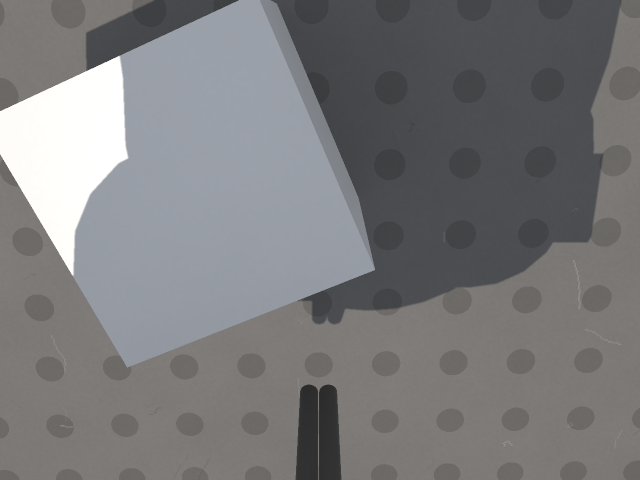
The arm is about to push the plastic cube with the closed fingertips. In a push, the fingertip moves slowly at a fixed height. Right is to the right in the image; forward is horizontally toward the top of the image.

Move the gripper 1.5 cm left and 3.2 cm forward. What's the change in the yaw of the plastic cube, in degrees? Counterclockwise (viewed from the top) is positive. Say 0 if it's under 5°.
0
